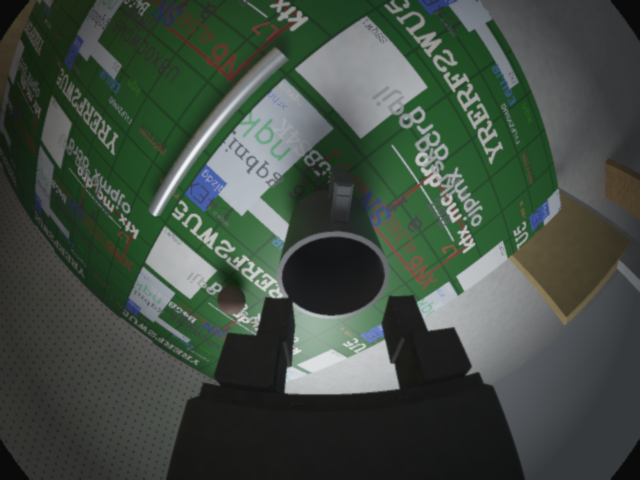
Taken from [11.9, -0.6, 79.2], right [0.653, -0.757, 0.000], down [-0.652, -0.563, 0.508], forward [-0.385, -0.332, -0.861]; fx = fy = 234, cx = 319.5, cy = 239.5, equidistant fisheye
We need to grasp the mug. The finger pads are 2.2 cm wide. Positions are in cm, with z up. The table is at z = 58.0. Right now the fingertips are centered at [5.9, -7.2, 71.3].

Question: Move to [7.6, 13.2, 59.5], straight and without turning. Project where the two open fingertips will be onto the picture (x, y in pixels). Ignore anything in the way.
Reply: [151, 77] and [191, 64]

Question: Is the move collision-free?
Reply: Yes.

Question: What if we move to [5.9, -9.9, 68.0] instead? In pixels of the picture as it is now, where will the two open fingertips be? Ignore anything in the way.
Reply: [331, 292] and [398, 290]

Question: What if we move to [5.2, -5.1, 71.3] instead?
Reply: [253, 299] and [347, 300]

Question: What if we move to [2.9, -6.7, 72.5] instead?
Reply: [253, 350] and [339, 353]

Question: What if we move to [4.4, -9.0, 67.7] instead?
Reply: [306, 295] and [373, 294]
